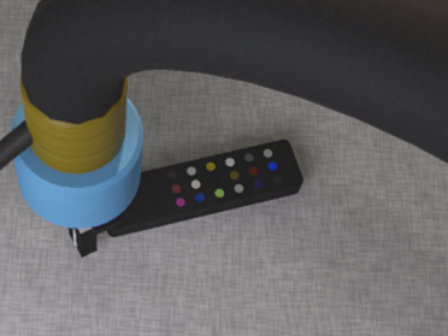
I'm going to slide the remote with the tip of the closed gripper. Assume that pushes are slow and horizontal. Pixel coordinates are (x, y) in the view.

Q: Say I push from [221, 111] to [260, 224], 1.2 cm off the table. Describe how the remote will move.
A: It slides, and turns clockwise by about 45° (seen from above).
